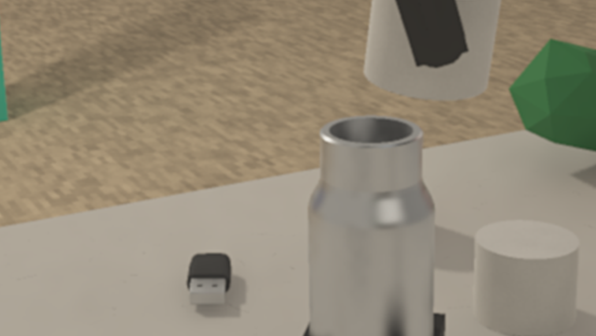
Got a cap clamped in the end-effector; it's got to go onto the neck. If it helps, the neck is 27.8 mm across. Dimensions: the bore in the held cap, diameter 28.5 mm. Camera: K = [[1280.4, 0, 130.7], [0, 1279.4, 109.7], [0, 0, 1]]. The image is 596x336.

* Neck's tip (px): (370, 130)
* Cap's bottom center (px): (424, 78)
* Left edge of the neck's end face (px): (321, 129)
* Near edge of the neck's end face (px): (369, 145)
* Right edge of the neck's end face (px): (420, 130)
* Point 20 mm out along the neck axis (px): (370, 59)
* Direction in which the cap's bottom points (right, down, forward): [-0.04, 0.93, 0.37]
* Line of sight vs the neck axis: 72.0°
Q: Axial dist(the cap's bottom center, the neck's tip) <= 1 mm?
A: No
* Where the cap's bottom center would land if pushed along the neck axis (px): (424, 128)
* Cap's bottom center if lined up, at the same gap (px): (370, 80)
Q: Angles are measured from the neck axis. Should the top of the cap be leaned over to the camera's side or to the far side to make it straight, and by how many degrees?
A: To the far side, 4.0 degrees.
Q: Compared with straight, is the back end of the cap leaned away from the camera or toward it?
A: Toward the camera
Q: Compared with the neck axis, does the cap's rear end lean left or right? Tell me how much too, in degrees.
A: Right, 6.5°
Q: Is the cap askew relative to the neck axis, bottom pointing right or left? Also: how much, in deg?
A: Left, 6.5°
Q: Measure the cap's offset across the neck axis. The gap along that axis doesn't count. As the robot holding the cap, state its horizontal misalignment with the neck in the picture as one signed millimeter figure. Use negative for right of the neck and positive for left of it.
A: -14.3 mm
